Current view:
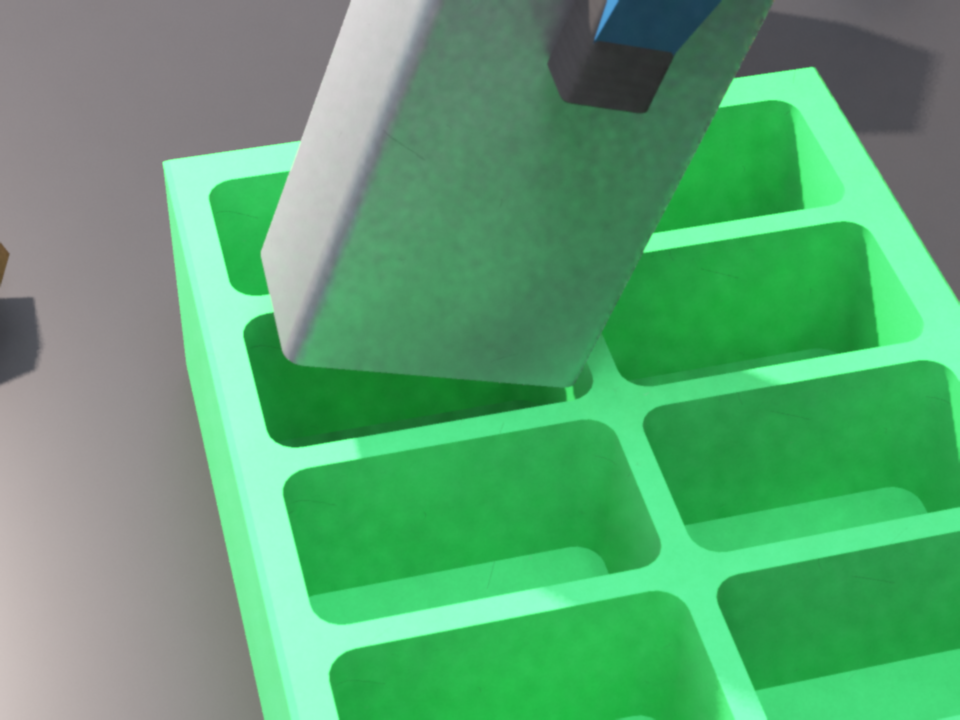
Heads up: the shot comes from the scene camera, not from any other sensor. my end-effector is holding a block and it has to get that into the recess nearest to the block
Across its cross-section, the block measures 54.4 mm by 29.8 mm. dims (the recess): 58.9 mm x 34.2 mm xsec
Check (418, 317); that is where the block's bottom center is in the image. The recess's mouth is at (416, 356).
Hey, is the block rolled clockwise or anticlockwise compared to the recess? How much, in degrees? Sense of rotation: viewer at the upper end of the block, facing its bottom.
1° clockwise
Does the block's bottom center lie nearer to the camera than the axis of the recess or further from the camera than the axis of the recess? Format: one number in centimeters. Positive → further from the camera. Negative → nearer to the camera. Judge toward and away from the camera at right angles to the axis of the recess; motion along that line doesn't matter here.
-0.05
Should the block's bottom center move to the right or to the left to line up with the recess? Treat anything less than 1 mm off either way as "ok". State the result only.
ok
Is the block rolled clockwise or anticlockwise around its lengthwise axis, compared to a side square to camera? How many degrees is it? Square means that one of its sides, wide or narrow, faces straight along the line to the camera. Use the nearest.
28° anticlockwise
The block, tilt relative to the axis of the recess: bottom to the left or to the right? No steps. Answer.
left
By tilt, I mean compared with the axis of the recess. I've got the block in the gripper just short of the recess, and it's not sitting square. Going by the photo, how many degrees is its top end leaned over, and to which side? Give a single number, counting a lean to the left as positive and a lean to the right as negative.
-18°
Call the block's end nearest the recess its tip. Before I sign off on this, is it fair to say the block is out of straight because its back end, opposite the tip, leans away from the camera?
Yes
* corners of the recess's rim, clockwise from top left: (238, 317), (547, 267), (600, 395), (271, 452)
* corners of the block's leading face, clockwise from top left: (257, 245), (538, 275), (579, 390), (284, 365)
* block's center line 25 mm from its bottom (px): (465, 211)
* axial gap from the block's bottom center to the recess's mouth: 1.00 cm
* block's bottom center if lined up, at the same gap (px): (416, 316)
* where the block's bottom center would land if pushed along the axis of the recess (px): (418, 357)
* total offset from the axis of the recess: 0.06 cm
